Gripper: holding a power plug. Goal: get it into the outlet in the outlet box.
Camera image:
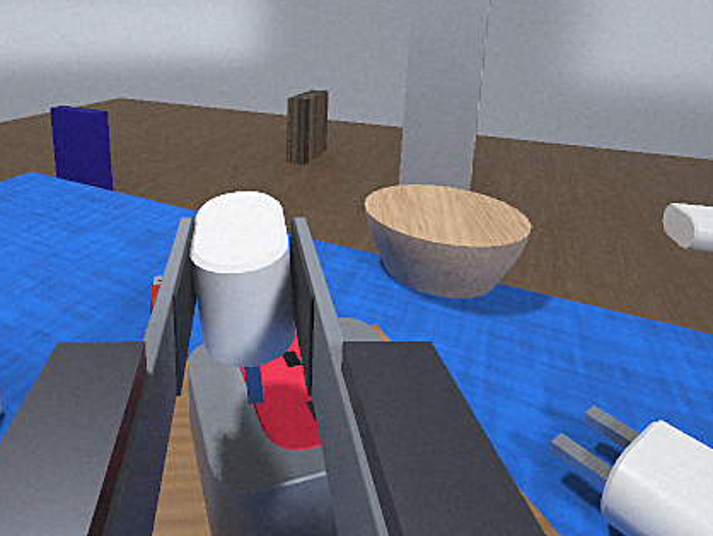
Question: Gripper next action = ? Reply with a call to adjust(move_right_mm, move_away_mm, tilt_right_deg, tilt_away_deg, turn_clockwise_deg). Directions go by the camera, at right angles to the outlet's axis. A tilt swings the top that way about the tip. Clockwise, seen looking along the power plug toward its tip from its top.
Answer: adjust(14.8, 14.5, 5, 4, -15)
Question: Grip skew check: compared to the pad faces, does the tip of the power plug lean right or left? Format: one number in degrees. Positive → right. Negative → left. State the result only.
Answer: +6
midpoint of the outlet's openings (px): (303, 382)
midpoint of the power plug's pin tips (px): (255, 362)
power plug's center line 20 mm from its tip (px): (247, 303)
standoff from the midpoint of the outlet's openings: 18.1 mm
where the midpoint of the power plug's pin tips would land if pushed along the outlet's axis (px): (255, 416)
